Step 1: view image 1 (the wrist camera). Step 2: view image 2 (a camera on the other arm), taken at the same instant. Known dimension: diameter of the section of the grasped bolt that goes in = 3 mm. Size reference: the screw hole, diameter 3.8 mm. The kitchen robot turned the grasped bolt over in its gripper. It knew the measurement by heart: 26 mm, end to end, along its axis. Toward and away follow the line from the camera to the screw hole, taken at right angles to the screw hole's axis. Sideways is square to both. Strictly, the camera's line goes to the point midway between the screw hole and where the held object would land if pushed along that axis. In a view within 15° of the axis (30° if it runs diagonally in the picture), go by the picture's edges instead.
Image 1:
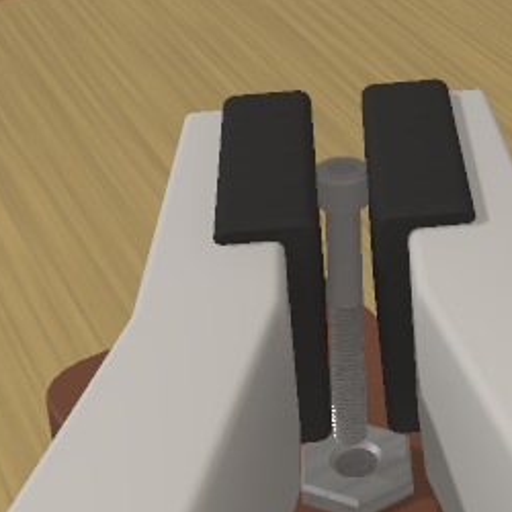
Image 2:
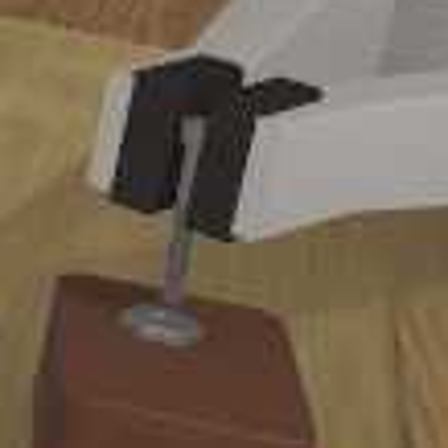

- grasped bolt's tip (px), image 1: (350, 435)
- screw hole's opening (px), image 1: (355, 458)
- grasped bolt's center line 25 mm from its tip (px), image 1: (341, 174)
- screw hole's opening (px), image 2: (162, 318)
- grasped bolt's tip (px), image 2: (171, 297)
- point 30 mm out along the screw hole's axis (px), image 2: (208, 113)
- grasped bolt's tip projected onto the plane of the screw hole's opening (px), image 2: (166, 318)
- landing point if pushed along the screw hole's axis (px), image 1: (352, 464)

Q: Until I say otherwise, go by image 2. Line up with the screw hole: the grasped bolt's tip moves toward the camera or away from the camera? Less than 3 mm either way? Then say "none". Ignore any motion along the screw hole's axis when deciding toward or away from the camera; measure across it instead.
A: none

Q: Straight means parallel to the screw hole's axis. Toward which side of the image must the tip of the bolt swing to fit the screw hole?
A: Left

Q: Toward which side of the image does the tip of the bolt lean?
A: Right

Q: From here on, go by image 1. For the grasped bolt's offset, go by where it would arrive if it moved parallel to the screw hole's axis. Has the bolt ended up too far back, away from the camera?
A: No

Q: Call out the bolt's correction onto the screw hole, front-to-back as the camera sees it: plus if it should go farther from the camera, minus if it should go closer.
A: +1 mm
